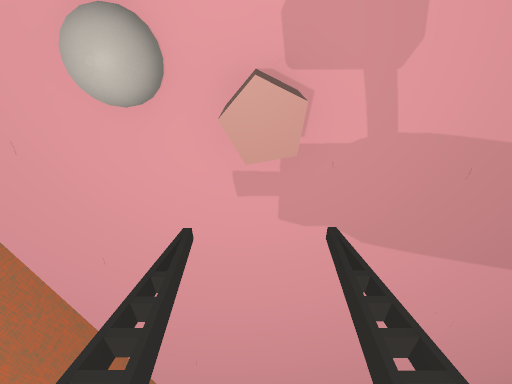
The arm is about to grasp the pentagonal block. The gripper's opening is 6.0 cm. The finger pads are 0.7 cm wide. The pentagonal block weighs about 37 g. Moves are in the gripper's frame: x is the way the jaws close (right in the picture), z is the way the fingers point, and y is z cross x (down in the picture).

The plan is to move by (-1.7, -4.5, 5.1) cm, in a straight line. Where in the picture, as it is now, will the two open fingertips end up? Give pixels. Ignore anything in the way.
(170, 106) and (283, 104)

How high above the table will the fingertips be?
1.4 cm

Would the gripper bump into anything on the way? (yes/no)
yes
